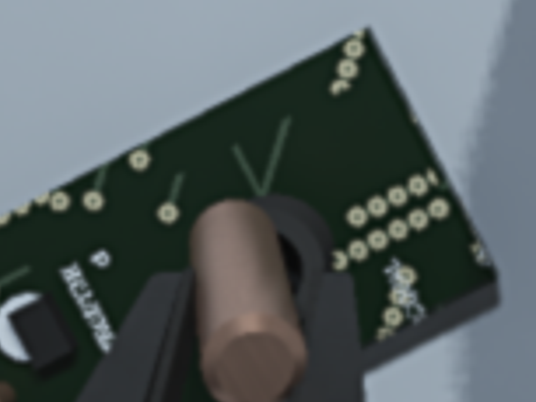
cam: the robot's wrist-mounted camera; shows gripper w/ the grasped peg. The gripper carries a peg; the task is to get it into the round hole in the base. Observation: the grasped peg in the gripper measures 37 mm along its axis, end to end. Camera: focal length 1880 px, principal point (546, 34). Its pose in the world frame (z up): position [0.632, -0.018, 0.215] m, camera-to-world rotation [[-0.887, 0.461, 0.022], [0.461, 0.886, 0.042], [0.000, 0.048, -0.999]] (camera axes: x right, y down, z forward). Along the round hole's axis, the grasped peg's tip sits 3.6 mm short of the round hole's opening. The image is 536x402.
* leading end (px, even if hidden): (232, 238)
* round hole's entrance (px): (260, 271)
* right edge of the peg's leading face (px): (264, 236)
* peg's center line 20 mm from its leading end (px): (243, 301)
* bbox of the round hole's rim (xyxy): [216, 228, 303, 314]
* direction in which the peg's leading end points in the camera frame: [-0.21, -0.19, 0.96]
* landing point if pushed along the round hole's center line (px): (238, 233)

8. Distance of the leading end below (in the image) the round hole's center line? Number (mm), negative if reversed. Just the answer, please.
-4

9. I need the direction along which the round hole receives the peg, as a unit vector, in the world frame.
[0.00, 0.00, -1.00]

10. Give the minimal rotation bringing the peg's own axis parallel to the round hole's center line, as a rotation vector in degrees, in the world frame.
[13, 7, 0]

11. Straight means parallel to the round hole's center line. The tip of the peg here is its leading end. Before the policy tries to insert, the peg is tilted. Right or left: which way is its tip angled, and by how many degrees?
Left, 12 degrees

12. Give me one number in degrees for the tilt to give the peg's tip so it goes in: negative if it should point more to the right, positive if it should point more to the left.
-12°

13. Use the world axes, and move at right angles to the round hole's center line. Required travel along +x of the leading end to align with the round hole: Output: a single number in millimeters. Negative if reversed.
0

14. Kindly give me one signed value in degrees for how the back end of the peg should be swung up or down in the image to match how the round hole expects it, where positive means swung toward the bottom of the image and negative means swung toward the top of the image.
-8°

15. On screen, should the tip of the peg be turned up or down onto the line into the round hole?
down
